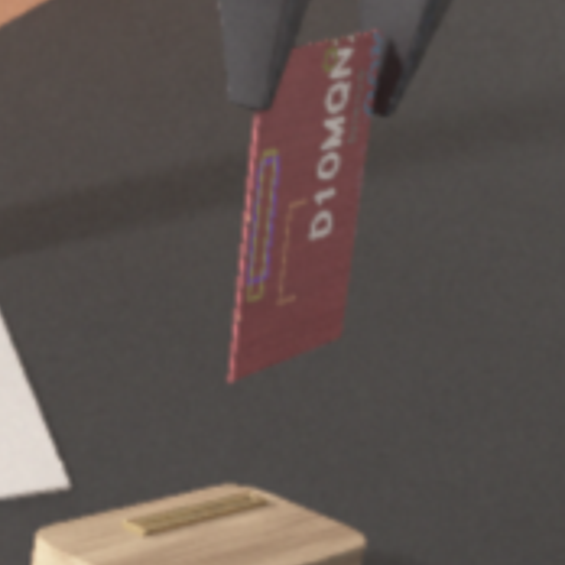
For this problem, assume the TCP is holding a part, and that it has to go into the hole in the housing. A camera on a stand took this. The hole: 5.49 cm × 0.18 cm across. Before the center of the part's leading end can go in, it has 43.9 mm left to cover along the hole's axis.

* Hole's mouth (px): (198, 509)
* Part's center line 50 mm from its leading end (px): (307, 182)
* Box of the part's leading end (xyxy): [232, 338, 338, 381]
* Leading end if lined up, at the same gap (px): (225, 360)
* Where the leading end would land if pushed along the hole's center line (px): (258, 503)
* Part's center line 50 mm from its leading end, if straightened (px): (322, 179)

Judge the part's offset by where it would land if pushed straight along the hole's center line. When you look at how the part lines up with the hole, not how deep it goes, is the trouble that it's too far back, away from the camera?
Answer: Yes

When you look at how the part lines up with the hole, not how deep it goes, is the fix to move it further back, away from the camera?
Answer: No

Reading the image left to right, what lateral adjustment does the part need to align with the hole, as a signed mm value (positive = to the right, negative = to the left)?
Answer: -17.0 mm

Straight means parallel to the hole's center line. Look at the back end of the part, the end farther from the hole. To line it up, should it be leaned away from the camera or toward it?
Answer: Away

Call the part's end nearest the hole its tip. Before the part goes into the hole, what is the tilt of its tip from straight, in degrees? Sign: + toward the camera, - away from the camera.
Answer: -7.6°
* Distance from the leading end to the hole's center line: 23.9 mm
